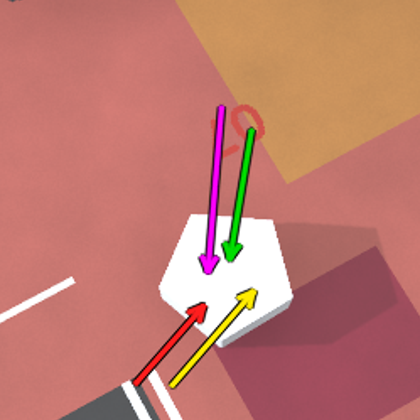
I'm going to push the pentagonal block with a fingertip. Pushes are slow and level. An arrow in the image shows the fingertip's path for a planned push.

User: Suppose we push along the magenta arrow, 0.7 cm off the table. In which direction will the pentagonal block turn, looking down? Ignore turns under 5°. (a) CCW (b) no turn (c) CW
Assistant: a
